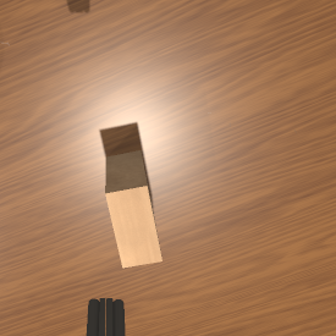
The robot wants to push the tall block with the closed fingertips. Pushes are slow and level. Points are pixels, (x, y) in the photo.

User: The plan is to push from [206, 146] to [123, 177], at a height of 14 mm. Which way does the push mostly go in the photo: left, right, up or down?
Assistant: left

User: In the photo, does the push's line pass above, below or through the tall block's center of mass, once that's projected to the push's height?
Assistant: Above it

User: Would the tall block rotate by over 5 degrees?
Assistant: Yes.
